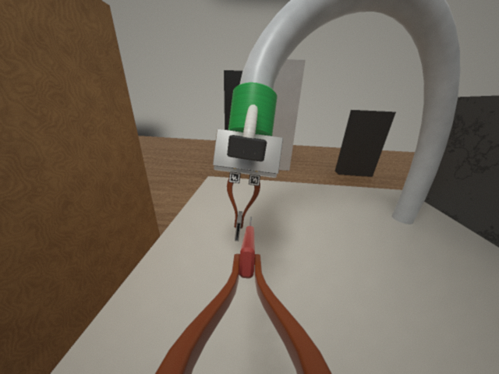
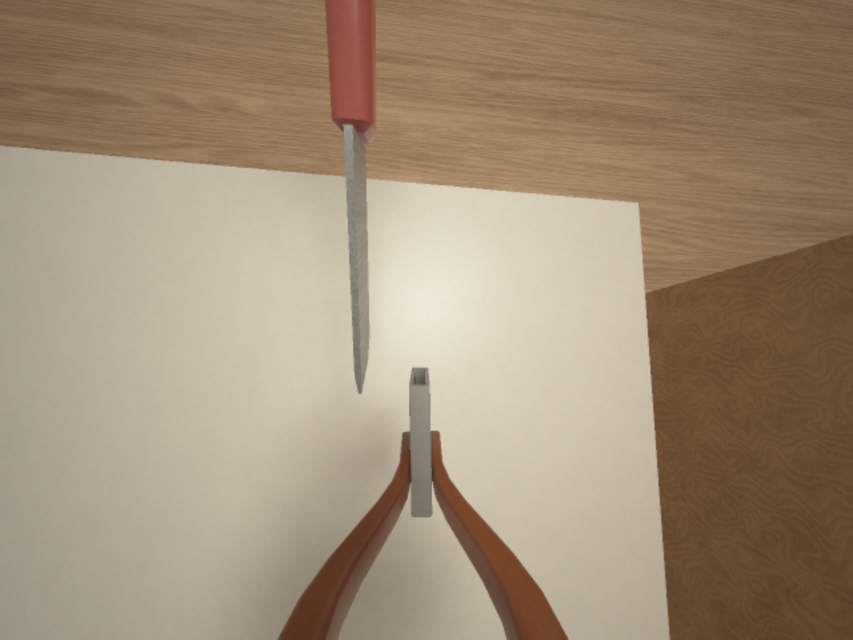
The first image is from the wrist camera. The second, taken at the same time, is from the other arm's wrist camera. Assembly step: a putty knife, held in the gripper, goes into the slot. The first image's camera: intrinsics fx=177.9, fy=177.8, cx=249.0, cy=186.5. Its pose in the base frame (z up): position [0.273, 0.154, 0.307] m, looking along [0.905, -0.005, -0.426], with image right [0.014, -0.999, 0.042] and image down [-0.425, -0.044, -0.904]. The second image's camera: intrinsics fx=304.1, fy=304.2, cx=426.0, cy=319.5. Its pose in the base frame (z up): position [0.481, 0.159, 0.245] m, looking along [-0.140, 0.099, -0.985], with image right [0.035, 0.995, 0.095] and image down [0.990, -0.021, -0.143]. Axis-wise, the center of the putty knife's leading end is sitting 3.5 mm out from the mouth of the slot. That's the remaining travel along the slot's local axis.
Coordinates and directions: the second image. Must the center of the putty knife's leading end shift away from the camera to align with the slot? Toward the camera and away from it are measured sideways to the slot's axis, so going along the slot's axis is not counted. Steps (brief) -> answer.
The second image: leading end at (363, 375), slot at (419, 375)
The first image: leading end at (250, 225), slot at (237, 231)
Let g be the gap along the axis, d the offset away from the second image's camera, and s the offset to the right in the second image
s ≈ -19.0 mm
In the second image it looks 0.3 mm out along the axis: 0.98 g + 0.21 d + 0.02 s = 0.3
In the first image it looks -11.6 mm out along the axis: 0.5 g + 0.86 d + 0.09 s = -11.6
Solving: g = 3.6 mm, d = -13.6 mm
Answer: yes
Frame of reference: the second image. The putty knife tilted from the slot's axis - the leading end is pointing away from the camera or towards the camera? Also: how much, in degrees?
away, 19°
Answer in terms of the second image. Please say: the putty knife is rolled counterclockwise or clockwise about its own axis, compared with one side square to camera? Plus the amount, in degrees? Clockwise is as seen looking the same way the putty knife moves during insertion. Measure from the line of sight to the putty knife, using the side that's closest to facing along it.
clockwise, 7°
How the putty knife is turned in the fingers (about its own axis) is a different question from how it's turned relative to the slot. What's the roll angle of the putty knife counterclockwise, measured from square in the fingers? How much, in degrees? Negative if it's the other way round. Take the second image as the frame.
-3
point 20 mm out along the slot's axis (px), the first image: (236, 239)
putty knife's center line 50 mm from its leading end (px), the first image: (250, 231)
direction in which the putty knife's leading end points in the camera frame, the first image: [0.02, 0.07, 1.00]
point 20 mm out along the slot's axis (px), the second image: (418, 321)
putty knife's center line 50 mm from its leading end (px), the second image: (358, 207)
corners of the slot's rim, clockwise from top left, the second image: (415, 368), (424, 367), (425, 384), (413, 385)
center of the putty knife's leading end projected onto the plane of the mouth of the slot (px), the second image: (364, 386)
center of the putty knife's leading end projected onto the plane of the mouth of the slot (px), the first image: (250, 224)
